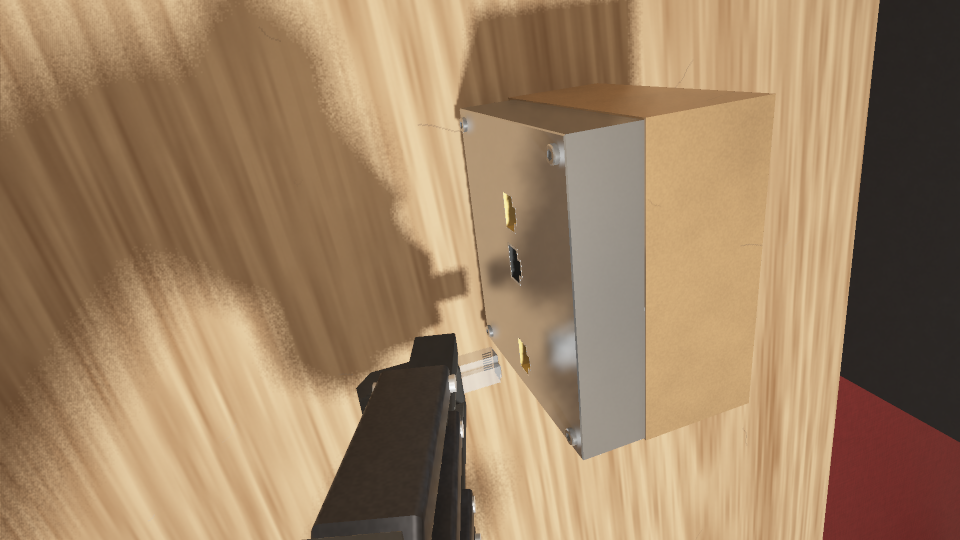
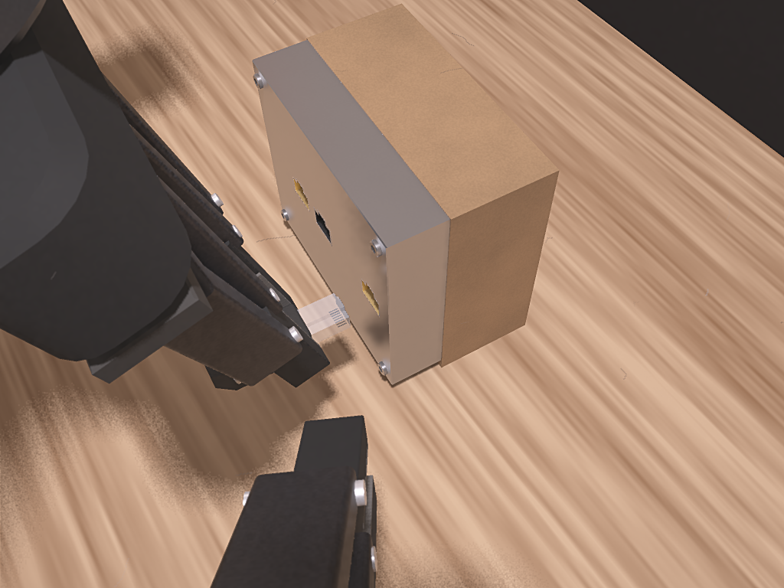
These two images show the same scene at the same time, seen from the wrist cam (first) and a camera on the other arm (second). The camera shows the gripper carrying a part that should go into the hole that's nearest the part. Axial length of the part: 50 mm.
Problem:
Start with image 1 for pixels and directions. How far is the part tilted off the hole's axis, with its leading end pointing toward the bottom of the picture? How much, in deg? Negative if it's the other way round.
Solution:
+0.1

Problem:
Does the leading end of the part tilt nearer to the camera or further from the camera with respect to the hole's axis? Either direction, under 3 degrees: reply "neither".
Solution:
neither

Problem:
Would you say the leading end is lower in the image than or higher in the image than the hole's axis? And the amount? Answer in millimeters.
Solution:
0.1 mm higher

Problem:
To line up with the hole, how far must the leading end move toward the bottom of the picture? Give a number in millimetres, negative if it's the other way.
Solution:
+0.1
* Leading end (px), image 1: (496, 364)
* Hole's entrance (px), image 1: (523, 356)
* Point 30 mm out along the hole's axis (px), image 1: (446, 379)
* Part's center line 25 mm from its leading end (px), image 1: (430, 383)
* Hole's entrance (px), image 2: (370, 297)
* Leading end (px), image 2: (342, 309)
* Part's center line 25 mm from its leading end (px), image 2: (277, 340)
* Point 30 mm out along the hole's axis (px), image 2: (293, 333)
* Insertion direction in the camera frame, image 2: [0.87, -0.41, 0.27]
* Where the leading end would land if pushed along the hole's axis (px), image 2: (370, 297)
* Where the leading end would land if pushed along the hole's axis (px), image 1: (523, 356)
